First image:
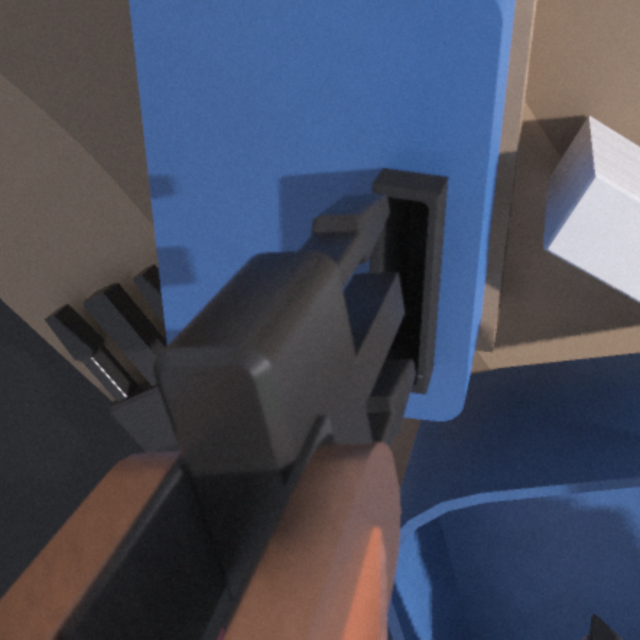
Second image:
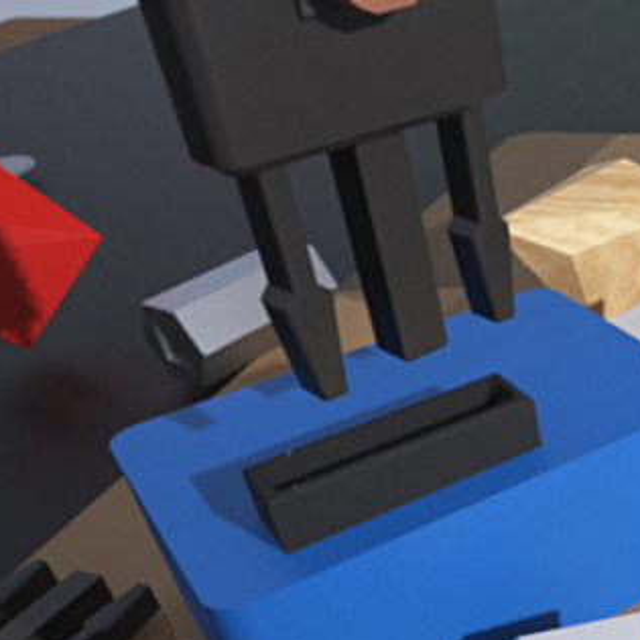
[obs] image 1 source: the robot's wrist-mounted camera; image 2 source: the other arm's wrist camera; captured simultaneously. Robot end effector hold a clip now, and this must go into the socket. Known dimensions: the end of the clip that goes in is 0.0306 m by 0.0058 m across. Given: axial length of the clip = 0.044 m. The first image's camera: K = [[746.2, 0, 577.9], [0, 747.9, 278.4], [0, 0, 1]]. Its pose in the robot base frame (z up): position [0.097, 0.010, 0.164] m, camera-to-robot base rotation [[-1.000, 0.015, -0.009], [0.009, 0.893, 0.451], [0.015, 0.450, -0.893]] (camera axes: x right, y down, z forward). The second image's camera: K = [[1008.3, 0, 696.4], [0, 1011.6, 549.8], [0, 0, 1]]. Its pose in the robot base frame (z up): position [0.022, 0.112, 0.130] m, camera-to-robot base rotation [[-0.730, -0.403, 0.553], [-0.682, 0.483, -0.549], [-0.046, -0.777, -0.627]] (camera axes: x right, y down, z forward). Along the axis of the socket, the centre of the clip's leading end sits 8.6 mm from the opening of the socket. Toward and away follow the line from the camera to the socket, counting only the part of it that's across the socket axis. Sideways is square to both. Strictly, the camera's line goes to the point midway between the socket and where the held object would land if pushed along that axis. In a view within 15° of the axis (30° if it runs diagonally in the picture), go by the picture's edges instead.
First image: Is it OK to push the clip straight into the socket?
Not yet. Roll the clip 10.9° clockwise, as seen from its rear end. Move the clip 2.9 mm to the right and 4.8 mm away from the viewer. Then slide it straight in.

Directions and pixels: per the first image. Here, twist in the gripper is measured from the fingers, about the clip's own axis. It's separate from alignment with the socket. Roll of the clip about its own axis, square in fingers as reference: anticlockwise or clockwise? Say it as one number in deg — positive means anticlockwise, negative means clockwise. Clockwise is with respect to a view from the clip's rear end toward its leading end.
0.0

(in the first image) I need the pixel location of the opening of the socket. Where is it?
[400, 298]

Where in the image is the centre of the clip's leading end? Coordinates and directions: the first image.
[380, 291]

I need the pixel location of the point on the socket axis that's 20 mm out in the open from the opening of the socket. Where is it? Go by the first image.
[368, 374]

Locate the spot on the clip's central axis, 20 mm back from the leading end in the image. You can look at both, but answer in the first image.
[338, 373]

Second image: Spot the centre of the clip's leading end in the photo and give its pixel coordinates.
[413, 349]

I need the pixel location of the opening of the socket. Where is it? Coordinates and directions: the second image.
[392, 431]

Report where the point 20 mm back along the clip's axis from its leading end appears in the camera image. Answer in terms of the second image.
[374, 179]

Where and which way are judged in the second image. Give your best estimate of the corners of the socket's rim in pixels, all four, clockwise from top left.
[256, 468], [493, 377], [518, 397], [275, 493]

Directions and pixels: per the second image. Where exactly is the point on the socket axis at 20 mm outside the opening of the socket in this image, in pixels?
[349, 275]

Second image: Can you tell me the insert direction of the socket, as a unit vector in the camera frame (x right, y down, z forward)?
[0.05, 0.78, 0.63]

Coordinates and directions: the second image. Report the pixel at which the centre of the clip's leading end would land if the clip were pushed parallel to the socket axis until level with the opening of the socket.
[429, 411]

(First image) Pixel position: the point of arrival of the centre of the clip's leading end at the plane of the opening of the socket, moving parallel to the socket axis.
[393, 263]
